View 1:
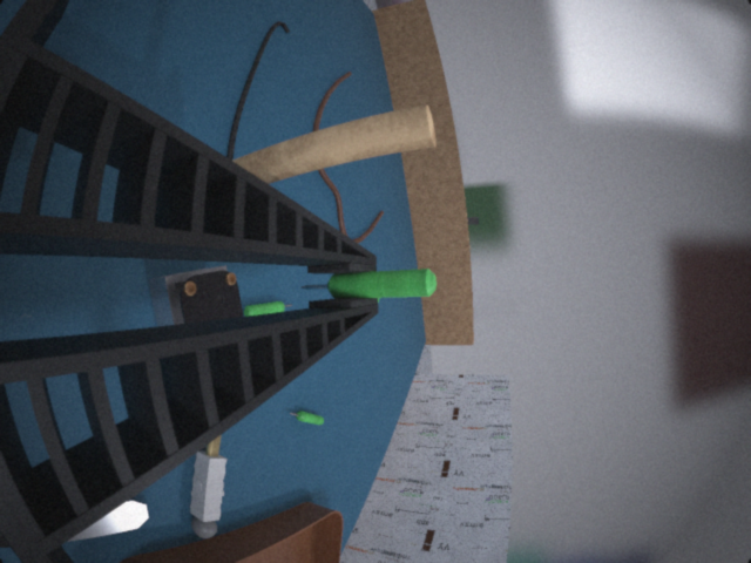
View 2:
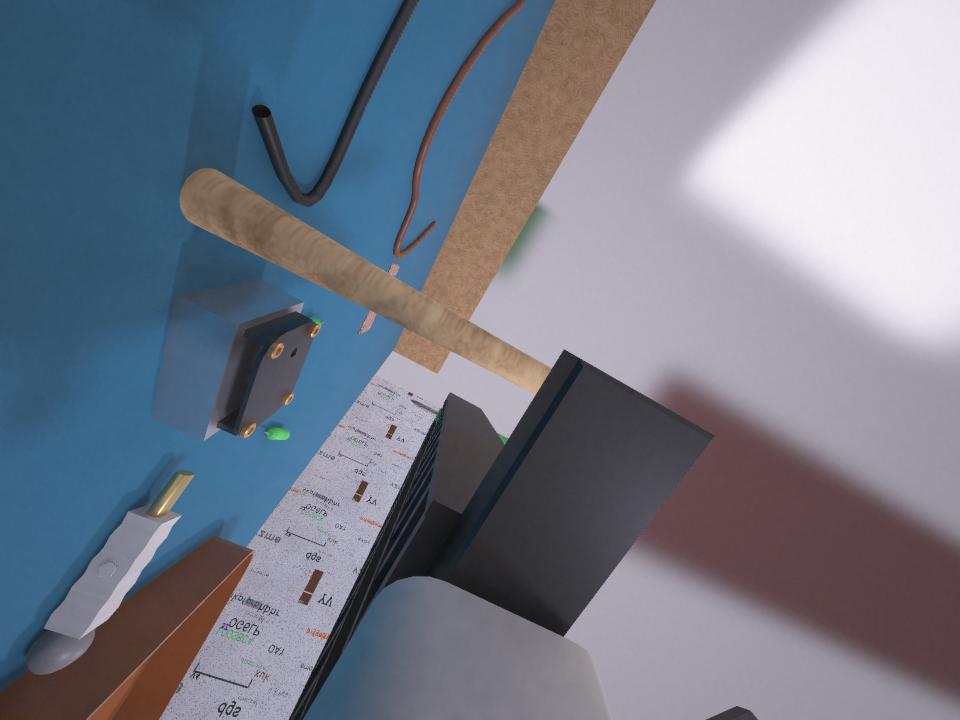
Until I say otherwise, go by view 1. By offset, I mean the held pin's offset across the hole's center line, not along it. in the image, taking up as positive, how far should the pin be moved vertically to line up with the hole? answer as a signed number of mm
-4.8 mm

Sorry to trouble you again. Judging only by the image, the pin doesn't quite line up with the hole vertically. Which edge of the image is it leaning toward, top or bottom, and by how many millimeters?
Top, 4.8 mm

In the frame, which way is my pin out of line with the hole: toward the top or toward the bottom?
top

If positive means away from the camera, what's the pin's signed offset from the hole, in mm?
-1.3 mm

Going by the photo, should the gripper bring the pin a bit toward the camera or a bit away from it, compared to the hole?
A bit away from the camera, 1.3 mm.

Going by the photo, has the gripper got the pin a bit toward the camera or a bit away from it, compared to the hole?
A bit toward the camera, 1.3 mm.
